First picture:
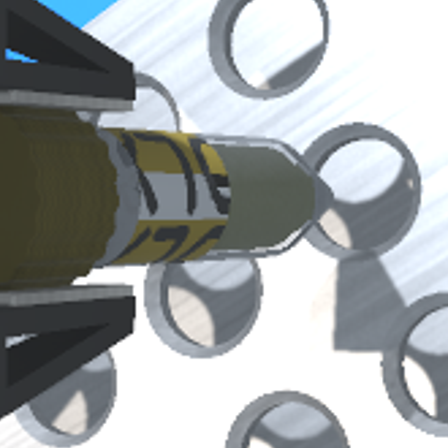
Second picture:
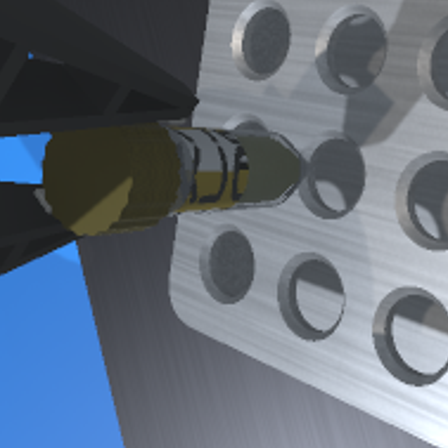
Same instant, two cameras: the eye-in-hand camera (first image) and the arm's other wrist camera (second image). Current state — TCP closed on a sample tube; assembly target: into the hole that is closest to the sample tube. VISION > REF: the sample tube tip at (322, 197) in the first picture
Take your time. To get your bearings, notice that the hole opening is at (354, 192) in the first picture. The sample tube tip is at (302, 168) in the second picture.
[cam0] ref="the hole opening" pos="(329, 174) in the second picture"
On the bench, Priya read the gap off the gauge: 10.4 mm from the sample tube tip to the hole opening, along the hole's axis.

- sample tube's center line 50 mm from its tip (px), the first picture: (52, 197)
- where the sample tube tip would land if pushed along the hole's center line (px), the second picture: (335, 169)
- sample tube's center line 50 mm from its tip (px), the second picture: (136, 172)
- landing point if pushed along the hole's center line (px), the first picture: (351, 205)

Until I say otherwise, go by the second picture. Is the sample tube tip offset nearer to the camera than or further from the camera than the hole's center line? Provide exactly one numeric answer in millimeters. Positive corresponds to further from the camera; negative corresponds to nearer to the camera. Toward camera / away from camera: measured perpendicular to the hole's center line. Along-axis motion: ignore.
-1

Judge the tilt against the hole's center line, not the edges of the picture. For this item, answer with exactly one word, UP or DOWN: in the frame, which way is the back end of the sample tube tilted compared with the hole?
DOWN

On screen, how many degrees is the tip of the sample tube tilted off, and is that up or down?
2.1°, up

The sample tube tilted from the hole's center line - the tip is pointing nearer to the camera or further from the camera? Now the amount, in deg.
further, 11.1 degrees

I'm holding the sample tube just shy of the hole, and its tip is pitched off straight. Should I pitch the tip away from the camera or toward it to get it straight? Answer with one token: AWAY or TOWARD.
TOWARD
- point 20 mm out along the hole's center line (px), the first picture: (296, 175)
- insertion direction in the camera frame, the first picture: [0.42, 0.10, 0.90]
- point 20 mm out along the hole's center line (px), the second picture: (263, 172)
